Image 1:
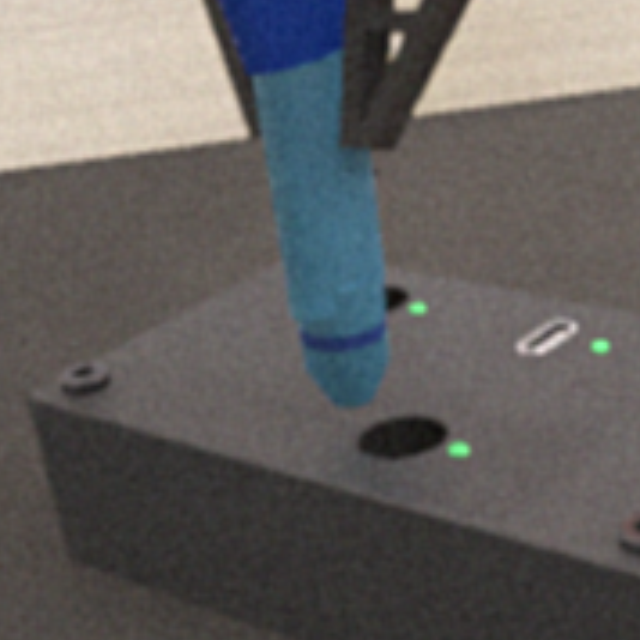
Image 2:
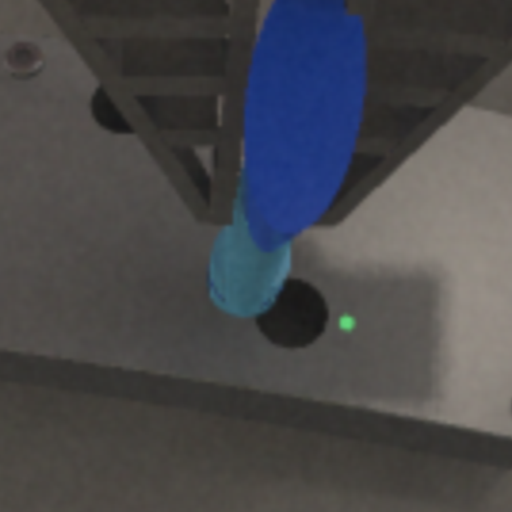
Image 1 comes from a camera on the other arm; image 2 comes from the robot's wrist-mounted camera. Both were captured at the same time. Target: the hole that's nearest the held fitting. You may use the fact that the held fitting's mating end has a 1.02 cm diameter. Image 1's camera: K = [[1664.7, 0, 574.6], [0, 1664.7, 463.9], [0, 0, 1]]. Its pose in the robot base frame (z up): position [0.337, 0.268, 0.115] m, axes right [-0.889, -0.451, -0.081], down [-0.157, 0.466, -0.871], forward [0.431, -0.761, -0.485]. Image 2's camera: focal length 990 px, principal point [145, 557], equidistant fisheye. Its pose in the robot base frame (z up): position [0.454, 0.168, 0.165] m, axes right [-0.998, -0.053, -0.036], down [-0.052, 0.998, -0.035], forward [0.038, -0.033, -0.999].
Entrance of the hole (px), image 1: [402, 436]
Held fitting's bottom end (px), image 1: [352, 398]
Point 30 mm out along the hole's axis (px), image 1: [366, 194]
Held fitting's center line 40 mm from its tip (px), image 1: [307, 69]
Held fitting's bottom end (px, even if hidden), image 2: [239, 291]
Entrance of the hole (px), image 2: [291, 312]
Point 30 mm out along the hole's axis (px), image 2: [318, 242]
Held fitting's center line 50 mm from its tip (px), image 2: [288, 144]
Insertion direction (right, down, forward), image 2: [0.04, 0.03, 1.00]
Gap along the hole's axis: 3.0 mm
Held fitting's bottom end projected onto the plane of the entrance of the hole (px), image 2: [238, 297]
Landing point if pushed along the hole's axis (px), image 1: [356, 420]
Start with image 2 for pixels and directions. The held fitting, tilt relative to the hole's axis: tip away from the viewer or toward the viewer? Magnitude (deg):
0°
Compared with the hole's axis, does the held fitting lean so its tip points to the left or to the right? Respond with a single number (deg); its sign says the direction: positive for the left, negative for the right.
2
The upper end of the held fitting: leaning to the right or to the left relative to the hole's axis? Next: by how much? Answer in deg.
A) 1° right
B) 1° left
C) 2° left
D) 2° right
D
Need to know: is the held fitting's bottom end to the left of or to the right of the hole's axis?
Left
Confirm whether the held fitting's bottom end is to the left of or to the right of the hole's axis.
Left
